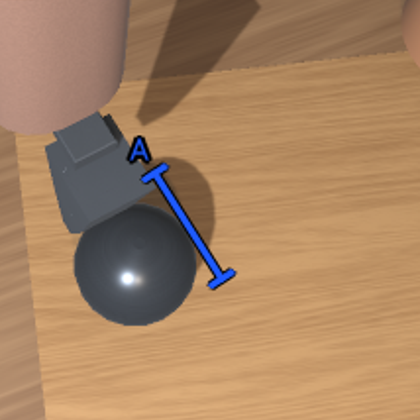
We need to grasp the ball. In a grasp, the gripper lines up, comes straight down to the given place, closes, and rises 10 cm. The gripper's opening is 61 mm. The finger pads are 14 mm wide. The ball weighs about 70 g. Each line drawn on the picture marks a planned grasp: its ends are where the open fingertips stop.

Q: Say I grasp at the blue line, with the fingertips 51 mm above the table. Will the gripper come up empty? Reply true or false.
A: true
